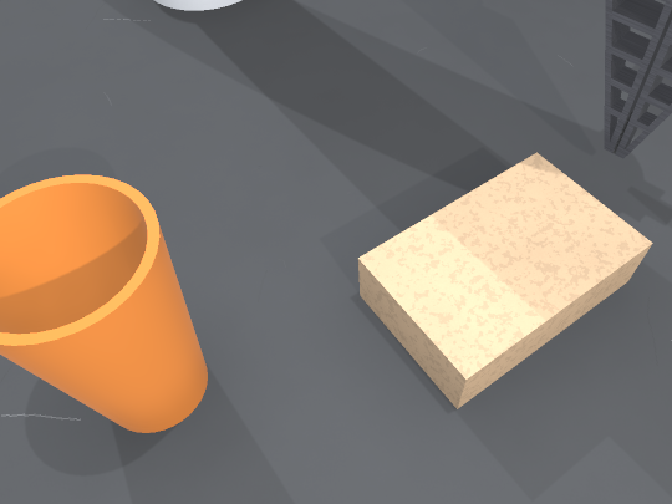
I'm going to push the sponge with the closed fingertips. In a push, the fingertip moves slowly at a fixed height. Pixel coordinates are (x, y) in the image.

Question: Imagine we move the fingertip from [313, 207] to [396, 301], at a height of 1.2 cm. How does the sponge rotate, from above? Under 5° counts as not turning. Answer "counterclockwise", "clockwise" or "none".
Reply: counterclockwise
